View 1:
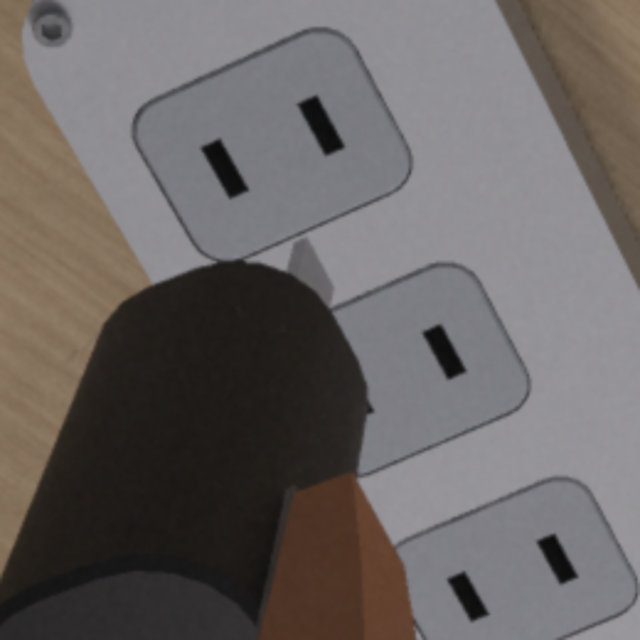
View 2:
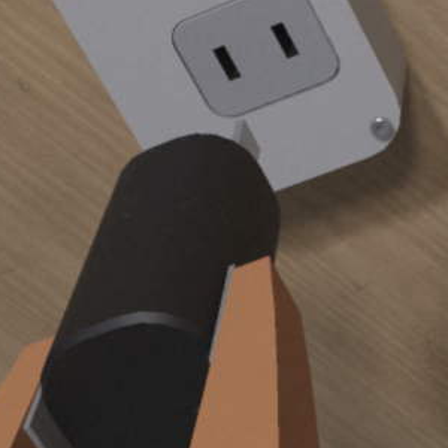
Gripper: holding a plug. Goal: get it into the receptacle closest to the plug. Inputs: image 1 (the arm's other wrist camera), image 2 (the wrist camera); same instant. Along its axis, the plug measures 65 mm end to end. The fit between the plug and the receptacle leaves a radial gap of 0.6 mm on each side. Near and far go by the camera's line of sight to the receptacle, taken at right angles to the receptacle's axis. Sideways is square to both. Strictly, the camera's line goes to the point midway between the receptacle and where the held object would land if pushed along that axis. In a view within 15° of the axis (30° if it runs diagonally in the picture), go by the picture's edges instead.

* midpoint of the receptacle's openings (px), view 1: (272, 147)
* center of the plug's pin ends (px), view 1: (258, 285)
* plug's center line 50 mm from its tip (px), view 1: (175, 582)
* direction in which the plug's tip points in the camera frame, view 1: [0.01, -0.39, 0.92]
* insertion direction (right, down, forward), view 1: [-0.05, -0.36, 0.93]
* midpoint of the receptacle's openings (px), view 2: (255, 52)
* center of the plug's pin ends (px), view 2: (214, 147)
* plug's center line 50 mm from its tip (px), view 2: (164, 328)
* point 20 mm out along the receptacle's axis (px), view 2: (237, 101)
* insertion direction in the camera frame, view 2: [0.07, -0.41, 0.91]
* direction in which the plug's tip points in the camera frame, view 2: [0.01, -0.39, 0.92]
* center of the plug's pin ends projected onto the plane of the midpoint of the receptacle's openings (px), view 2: (250, 52)
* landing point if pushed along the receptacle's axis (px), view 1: (281, 146)
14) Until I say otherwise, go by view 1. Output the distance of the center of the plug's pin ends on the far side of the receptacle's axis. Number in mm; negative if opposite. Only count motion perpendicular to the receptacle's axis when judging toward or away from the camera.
-0.3
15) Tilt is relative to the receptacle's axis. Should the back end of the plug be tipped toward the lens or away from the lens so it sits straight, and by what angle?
Toward the lens, 2°
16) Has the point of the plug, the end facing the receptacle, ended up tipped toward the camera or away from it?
Toward the camera
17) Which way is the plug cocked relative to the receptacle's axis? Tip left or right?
right
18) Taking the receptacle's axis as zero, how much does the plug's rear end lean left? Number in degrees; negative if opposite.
3
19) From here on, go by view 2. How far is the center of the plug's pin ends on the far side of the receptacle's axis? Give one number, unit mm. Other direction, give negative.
0.5
